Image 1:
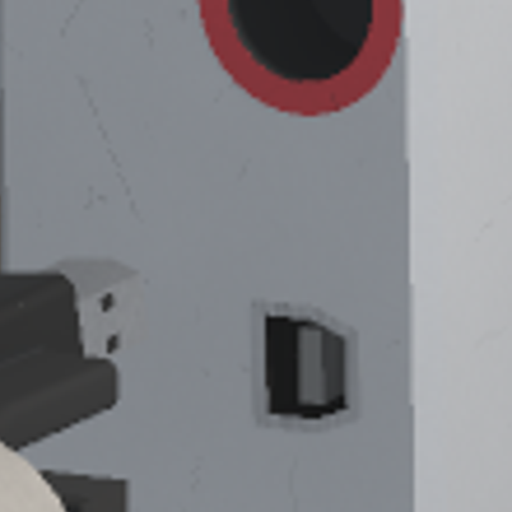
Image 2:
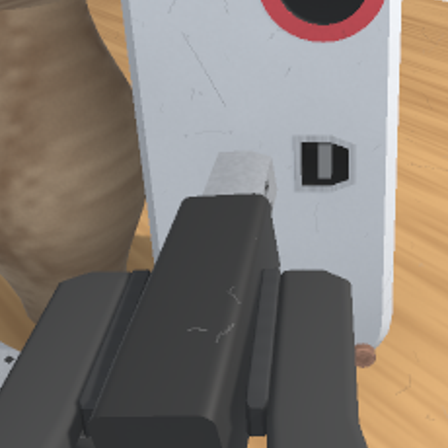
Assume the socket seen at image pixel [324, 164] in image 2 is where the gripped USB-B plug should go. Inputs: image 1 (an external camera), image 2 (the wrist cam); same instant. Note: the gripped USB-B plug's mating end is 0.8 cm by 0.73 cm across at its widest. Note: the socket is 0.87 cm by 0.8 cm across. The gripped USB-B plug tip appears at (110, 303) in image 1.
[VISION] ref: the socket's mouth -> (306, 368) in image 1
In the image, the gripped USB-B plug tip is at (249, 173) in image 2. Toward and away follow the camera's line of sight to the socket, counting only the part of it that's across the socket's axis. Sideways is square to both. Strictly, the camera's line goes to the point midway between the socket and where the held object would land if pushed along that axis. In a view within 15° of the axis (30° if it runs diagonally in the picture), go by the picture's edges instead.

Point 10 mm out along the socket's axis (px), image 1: (249, 397)
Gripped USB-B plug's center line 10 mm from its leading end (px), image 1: (44, 336)
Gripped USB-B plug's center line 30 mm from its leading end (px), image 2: (195, 358)
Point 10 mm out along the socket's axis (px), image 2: (323, 200)
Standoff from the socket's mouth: 15.4 mm
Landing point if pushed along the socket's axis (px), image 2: (262, 120)
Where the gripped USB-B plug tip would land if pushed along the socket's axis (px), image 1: (201, 263)

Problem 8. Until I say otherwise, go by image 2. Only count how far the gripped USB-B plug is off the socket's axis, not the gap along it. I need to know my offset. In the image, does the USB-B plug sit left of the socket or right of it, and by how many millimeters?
Left of it, 11.3 mm

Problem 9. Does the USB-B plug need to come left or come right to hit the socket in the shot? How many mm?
Right, 11.3 mm

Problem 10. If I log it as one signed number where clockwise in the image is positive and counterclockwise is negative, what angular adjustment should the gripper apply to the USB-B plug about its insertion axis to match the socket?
6°

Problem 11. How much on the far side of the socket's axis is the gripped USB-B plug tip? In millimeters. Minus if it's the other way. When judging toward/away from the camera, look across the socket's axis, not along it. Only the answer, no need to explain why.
-6.6

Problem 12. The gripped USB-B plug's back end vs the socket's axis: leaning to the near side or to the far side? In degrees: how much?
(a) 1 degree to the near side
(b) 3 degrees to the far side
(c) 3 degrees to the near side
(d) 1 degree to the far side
b

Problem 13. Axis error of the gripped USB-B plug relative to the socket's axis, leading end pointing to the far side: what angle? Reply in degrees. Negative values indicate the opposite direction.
-3

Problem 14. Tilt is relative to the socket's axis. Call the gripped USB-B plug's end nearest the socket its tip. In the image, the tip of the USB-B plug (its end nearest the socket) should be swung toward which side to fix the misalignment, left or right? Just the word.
left

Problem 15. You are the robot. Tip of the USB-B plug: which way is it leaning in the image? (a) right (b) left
a

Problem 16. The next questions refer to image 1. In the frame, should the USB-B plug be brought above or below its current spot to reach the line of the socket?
Below
